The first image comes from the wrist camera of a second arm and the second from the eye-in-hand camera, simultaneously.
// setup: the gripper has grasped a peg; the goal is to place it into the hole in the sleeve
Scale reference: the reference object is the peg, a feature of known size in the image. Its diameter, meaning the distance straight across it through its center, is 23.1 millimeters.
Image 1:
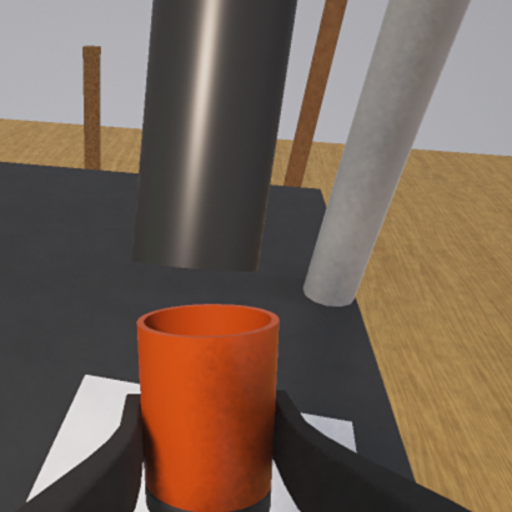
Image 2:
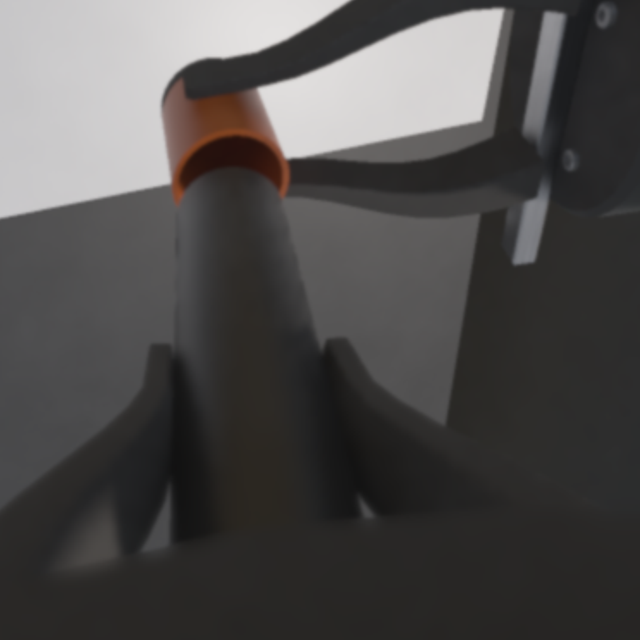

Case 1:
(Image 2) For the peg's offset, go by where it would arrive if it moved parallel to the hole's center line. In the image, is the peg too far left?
Yes
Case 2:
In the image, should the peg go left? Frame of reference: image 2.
No
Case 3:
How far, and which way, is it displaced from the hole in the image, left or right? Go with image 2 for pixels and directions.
1.9 mm left
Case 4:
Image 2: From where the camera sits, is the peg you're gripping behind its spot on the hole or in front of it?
Behind
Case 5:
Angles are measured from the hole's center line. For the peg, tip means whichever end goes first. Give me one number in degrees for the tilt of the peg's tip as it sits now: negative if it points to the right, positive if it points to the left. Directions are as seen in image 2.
-3°
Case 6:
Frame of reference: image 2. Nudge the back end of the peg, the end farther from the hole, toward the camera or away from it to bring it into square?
Away from it
